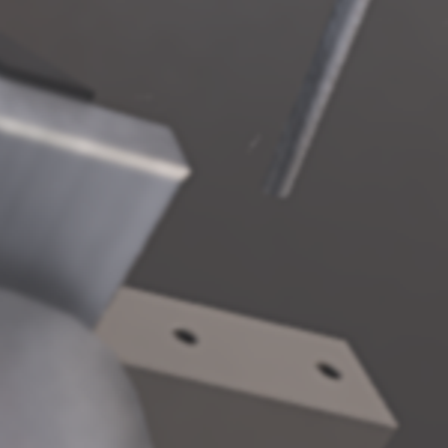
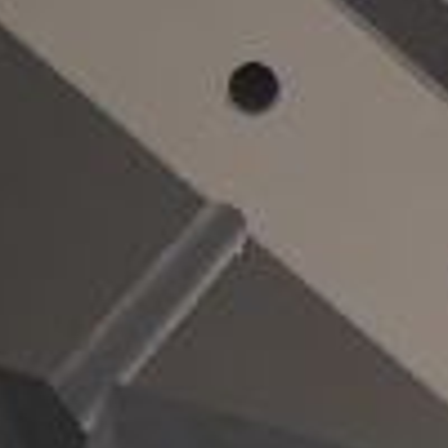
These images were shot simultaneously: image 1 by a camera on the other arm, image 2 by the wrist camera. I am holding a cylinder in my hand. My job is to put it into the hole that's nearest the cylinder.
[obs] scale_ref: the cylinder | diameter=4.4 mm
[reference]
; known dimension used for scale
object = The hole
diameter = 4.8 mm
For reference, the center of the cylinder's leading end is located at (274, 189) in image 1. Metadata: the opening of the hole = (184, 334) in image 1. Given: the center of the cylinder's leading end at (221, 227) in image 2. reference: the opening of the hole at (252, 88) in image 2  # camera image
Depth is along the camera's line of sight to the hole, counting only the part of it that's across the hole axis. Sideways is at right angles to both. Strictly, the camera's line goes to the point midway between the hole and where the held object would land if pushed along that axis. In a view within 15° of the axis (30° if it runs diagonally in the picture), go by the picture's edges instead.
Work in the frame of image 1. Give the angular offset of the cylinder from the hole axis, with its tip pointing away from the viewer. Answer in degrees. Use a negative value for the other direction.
+8
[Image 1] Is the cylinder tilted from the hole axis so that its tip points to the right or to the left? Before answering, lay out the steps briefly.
Tip at (274, 189)
30 mm back along its center line: (337, 35)
If it were straight, that would be at (359, 35)
The difference has a component of 19.3 px to the left
At about 6.77 px/mm, that's 19.3 / 6.77 = 2.9 mm
Its back end leans asin(2.9 / 30) = 6° that way, so its tip points to the right
Answer: Right
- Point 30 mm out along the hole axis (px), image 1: (255, 205)
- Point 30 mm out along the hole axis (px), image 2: (218, 196)
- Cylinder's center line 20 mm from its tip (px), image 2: (152, 307)
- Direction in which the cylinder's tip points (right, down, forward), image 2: [0.34, -0.41, 0.85]
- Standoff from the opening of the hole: 34.0 mm
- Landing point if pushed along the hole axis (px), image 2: (259, 101)
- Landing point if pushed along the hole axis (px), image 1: (192, 338)
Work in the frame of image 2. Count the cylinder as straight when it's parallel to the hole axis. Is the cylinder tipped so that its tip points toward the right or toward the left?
Its tip points toward the right.
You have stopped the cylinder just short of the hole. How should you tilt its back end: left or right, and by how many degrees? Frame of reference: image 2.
Right, 10°
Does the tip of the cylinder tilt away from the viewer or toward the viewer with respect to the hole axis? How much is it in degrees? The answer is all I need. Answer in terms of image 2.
0°
